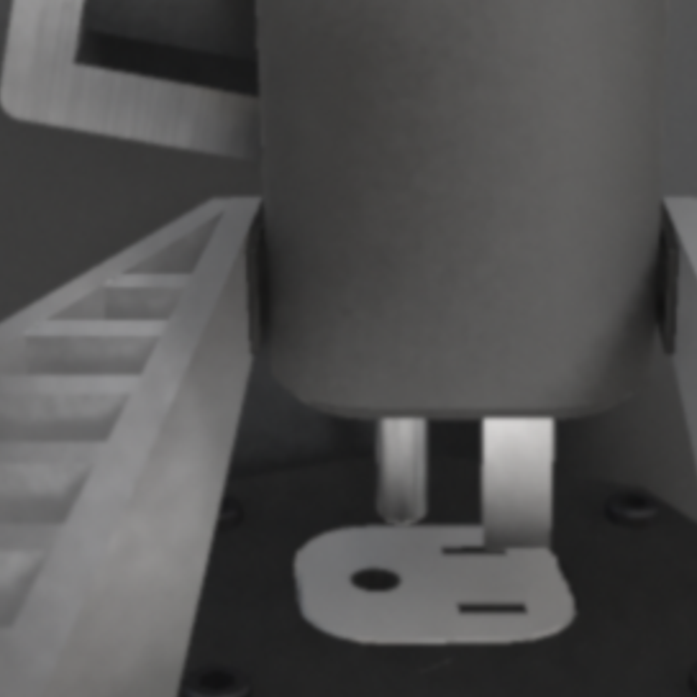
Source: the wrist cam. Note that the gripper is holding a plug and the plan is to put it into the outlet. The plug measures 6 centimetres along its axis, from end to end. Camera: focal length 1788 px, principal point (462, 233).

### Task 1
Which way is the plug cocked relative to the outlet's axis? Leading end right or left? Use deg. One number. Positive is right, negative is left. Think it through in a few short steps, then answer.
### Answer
Leading end at (462, 514)
50 mm back along its center line: (462, 15)
If it were straight, that would be at (494, 9)
The difference has a component of 32.0 px left
At about 11.15 px/mm, that's 32.0 / 11.15 = 2.9 mm
Its tail end leans asin(2.9 / 50) = 3° that way, so its leading end points right
Answer: 3

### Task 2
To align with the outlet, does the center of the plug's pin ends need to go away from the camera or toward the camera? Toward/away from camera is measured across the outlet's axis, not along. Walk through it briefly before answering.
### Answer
Leading end at (462, 514), outlet at (433, 579)
Gap along the axis ≈ 9.1 mm
Pushed straight in, it lands at (457, 598)
Its miss has a component of 17.7 px toward the camera
Scale that way ≈ 4.64 px/mm
Offset = 17.7 / 4.64 = 3.8 mm
Answer: away

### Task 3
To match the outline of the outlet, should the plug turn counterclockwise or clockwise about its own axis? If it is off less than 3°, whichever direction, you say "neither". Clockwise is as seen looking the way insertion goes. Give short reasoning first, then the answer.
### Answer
Across its leading end, its midline runs from (379, 514) to (545, 514)
Matched to the outlet, that would run from (379, 520) to (544, 509)
So it's rolled about 8° clockwise
Answer: counterclockwise

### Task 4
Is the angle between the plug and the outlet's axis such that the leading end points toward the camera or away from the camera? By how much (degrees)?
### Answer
away, 4°
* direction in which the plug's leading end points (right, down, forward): [0.00, 0.94, 0.34]
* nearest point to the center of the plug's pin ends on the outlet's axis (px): (437, 497)
